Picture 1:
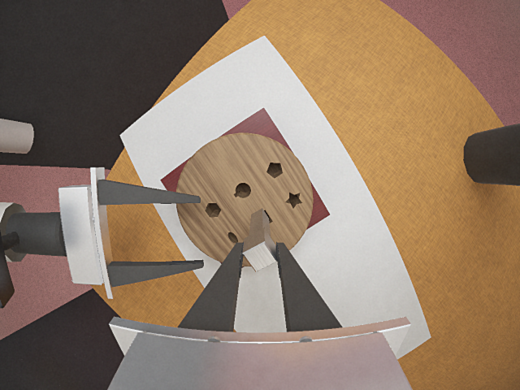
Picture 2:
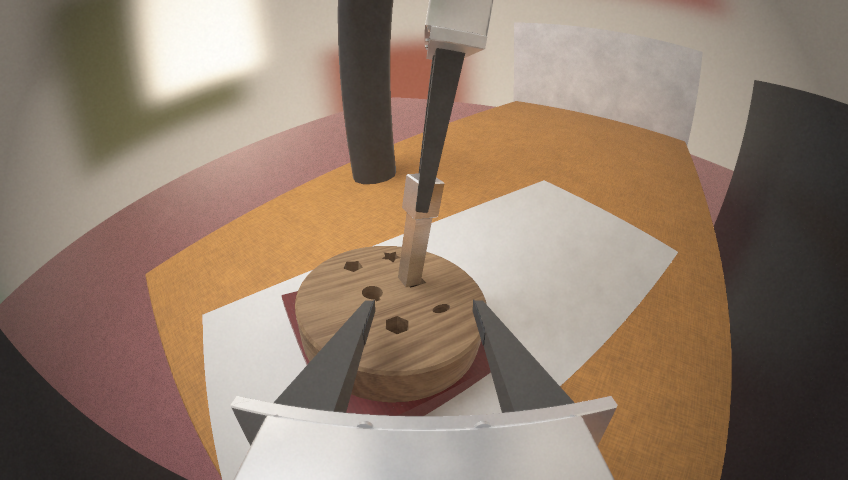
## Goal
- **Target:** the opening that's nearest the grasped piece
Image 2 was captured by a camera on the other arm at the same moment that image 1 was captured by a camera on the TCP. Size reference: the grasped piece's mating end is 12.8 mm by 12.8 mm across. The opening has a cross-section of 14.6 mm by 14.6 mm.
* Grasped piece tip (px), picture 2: [409, 281]
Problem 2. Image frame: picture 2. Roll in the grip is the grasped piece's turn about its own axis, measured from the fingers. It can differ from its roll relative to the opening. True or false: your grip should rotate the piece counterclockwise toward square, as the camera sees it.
False
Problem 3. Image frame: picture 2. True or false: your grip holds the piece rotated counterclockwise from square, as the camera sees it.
True
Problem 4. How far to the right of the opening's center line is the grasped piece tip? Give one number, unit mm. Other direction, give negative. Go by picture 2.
-3.5
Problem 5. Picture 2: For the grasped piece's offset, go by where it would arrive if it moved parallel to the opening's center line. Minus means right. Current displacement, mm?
3.5 mm
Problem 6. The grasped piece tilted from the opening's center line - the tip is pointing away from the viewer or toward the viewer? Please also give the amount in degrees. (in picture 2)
0°
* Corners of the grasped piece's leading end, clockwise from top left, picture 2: [398, 278], [412, 275], [419, 283], [405, 287]
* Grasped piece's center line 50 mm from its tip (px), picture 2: [418, 223]
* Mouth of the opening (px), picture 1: [262, 219]
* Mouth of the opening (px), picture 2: [413, 280]
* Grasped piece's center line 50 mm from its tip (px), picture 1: [260, 237]
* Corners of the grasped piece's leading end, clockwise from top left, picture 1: [251, 214], [262, 208], [268, 218], [258, 223]
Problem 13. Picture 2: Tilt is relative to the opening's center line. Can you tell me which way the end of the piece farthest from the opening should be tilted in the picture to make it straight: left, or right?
Left
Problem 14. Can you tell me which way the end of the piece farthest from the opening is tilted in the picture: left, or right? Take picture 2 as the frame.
Right
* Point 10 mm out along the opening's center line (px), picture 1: [263, 222]
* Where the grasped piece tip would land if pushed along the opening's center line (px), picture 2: [408, 281]
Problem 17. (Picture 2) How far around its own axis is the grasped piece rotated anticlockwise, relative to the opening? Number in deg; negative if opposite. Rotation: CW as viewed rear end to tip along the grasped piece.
-2
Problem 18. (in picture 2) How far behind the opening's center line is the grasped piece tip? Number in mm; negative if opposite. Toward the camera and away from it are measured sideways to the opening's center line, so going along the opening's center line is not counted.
-3.0
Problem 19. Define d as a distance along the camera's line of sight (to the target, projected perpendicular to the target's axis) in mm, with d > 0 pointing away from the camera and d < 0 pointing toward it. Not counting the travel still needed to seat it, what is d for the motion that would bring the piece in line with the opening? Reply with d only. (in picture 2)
3.0
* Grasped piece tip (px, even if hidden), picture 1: [260, 216]
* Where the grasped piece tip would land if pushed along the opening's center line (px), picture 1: [260, 216]
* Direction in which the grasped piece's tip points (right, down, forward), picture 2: [-0.15, 0.86, 0.49]
